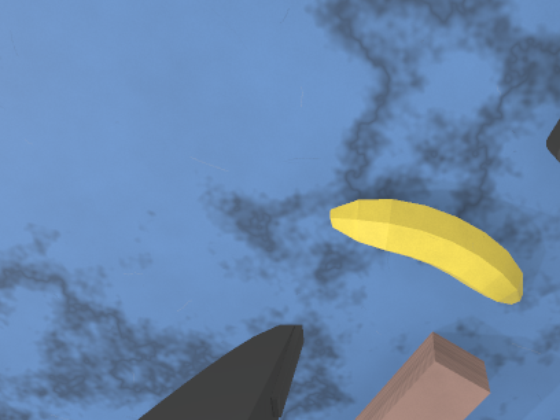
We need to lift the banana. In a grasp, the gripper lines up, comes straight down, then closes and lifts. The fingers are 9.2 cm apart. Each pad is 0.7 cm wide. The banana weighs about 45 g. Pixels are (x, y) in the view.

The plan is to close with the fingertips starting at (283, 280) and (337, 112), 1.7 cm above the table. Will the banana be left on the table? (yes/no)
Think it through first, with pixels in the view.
Way in: clear.
Between the pads: nothing. They close 1.8 cm to the side of it.
Answer: yes
